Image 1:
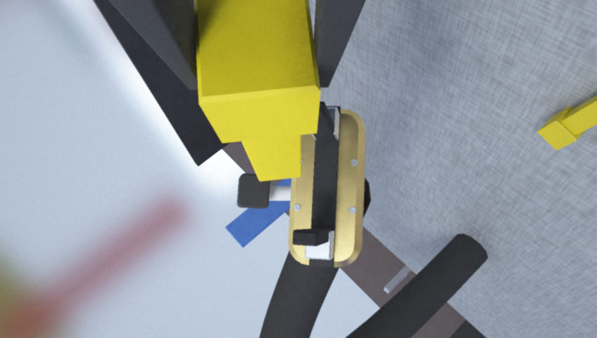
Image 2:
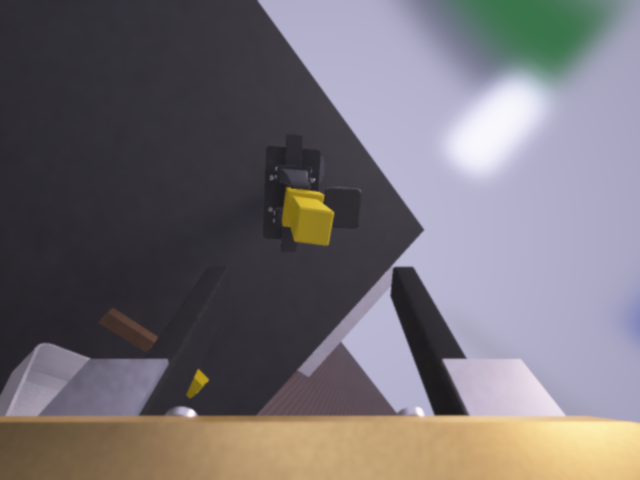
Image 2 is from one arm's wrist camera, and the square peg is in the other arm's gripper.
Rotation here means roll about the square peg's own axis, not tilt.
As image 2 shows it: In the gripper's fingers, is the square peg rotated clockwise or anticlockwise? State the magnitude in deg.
clockwise, 5 degrees
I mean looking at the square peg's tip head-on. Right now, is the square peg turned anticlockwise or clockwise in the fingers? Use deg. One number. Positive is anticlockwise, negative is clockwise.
-5
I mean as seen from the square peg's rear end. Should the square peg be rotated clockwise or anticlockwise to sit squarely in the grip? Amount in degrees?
clockwise, 5 degrees
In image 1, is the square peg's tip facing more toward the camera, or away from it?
away
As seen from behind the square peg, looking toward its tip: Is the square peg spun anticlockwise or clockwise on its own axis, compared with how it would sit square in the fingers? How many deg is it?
anticlockwise, 5 degrees
